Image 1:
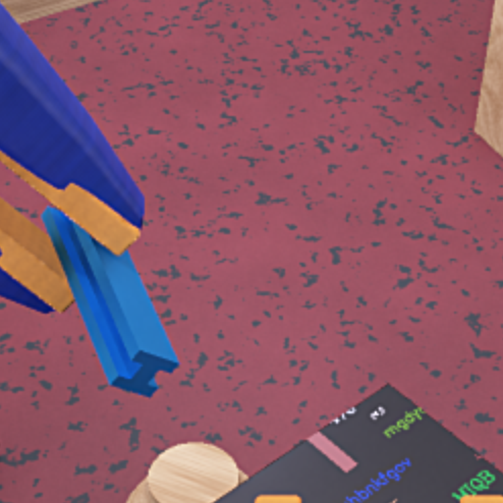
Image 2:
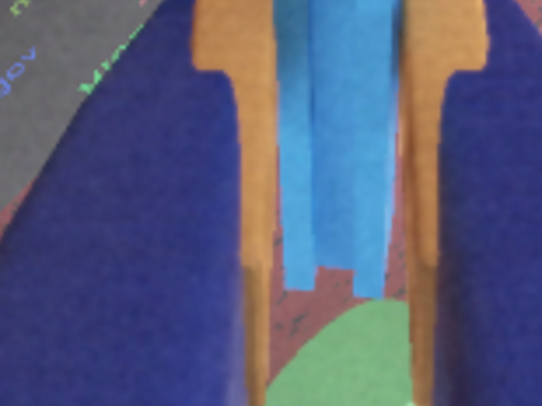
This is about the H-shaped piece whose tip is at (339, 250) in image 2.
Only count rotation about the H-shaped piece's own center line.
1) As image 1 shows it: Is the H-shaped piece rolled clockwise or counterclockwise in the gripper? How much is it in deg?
7 degrees counterclockwise
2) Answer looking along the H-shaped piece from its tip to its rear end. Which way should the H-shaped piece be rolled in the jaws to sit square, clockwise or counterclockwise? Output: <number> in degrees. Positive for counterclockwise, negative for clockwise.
-7
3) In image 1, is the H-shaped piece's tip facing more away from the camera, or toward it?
Toward
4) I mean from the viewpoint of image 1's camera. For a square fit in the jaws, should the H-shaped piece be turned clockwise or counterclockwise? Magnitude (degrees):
7 degrees clockwise
